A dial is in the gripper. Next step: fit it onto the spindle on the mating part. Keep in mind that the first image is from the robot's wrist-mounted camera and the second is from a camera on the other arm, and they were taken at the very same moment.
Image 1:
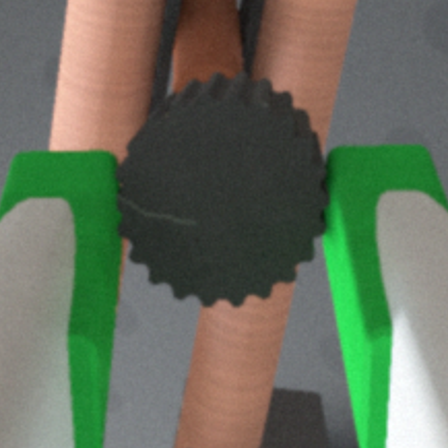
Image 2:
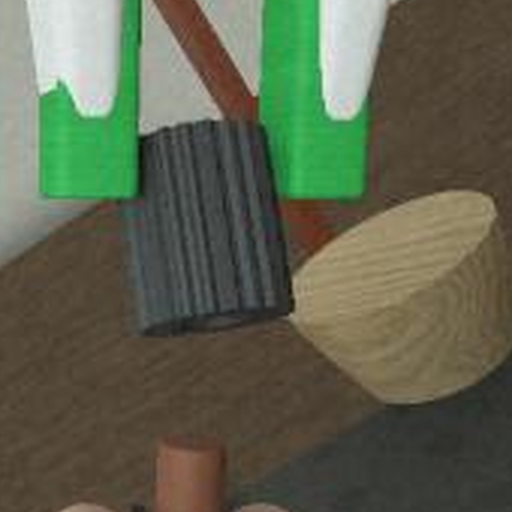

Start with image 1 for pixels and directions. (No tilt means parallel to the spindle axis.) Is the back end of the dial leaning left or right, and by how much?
Left, 3°

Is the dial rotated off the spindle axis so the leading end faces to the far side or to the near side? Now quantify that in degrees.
21° to the far side

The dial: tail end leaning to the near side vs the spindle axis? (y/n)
Yes

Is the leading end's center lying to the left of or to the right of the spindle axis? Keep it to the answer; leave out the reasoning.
Right
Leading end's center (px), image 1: (231, 161)
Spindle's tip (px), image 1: (208, 97)
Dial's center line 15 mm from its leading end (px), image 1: (224, 185)
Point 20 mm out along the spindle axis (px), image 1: (211, 181)
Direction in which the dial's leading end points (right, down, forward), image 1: [0.01, -0.10, 0.99]
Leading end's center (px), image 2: (215, 322)
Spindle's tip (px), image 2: (192, 441)
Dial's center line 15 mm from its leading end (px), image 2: (197, 208)
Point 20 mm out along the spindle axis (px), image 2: (199, 287)
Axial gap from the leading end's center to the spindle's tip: 15.5 mm
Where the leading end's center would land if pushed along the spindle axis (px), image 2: (209, 440)
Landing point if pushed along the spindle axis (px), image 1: (227, 97)
